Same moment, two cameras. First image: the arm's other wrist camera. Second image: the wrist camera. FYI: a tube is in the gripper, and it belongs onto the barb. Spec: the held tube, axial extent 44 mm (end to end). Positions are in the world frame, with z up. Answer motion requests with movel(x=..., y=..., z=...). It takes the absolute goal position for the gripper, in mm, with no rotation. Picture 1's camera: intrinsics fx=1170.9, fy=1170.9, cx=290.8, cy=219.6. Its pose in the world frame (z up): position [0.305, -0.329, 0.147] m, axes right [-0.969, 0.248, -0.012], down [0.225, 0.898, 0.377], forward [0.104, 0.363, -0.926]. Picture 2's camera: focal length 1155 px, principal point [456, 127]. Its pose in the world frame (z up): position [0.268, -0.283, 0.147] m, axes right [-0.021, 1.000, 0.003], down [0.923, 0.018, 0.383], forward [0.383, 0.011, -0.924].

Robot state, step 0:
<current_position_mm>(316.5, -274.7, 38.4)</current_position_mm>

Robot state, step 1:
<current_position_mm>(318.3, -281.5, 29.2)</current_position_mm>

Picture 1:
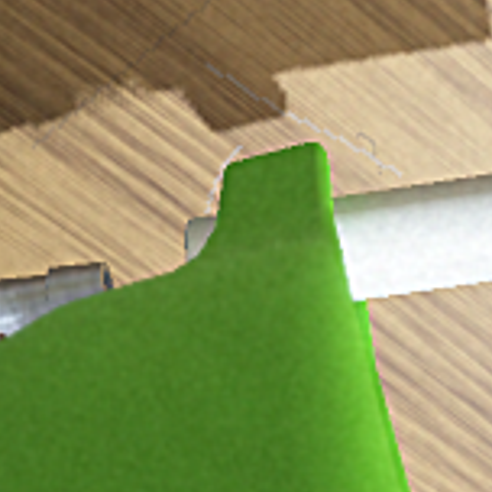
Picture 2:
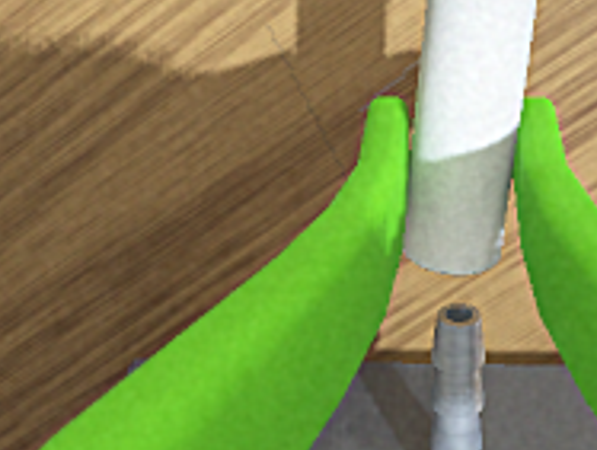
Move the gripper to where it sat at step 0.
movel(x=316.5, y=-274.7, z=38.4)
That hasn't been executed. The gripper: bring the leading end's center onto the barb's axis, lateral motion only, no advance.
movel(x=318.3, y=-280.4, z=24.8)
